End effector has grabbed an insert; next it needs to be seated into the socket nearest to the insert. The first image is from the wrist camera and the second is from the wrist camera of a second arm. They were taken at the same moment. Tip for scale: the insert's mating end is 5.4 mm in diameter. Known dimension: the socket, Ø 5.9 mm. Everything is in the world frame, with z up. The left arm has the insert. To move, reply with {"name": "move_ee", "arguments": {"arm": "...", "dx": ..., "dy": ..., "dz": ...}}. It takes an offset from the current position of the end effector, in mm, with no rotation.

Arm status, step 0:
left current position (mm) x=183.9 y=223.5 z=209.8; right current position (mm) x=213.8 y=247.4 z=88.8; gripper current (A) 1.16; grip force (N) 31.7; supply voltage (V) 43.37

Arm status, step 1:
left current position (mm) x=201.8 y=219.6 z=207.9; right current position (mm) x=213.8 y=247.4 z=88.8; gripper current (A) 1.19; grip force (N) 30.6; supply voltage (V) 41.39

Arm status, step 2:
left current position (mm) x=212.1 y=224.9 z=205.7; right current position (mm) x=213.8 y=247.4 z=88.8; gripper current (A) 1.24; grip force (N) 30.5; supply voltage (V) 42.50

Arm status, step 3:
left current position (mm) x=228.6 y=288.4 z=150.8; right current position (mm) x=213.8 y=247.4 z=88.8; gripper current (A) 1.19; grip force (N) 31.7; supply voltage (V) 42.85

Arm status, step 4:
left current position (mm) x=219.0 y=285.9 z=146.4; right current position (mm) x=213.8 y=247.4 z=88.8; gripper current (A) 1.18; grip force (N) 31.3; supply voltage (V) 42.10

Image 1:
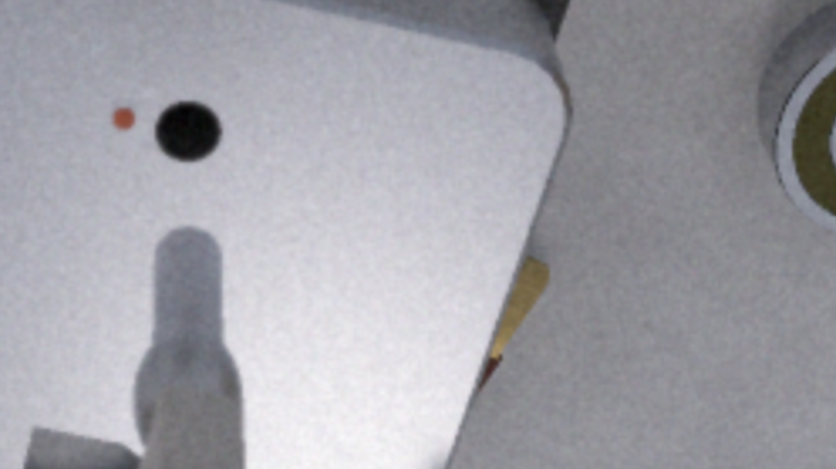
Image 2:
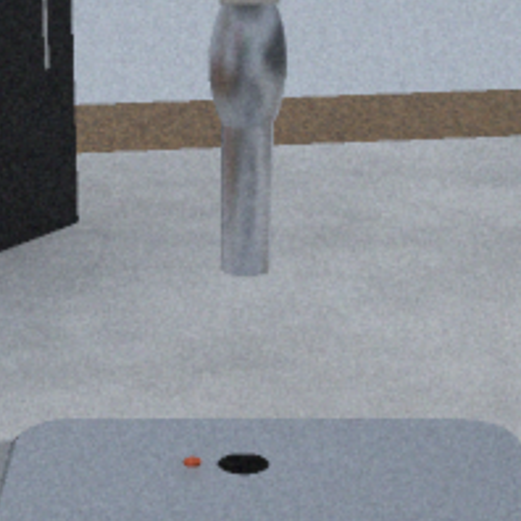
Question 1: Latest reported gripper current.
1.18 A
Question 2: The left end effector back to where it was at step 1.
{"name": "move_ee", "arguments": {"arm": "left", "dx": -17.2, "dy": -66.3, "dz": 61.5}}
